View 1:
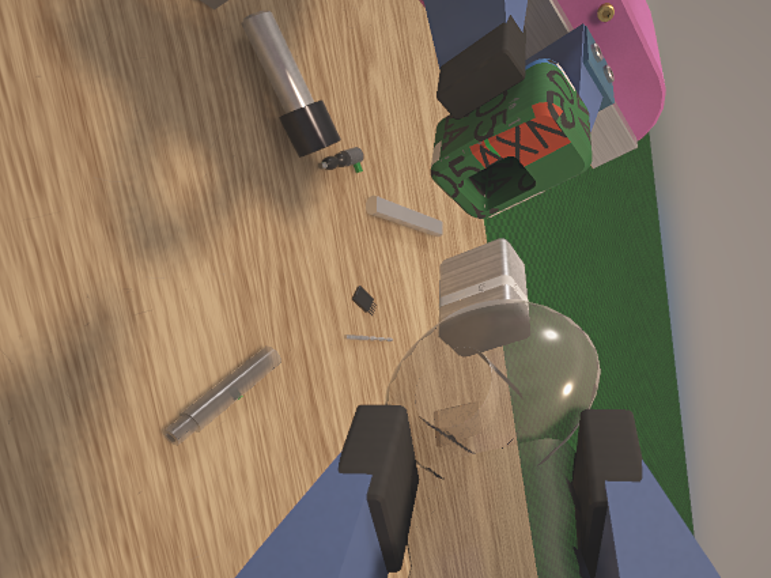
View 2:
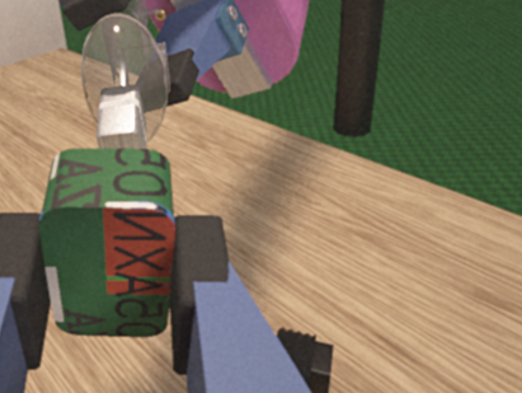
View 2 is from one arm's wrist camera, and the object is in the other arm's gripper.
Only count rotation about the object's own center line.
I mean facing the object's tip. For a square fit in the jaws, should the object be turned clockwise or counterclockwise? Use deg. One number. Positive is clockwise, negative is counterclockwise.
-24

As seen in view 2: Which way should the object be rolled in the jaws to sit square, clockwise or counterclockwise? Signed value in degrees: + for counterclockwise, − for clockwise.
24
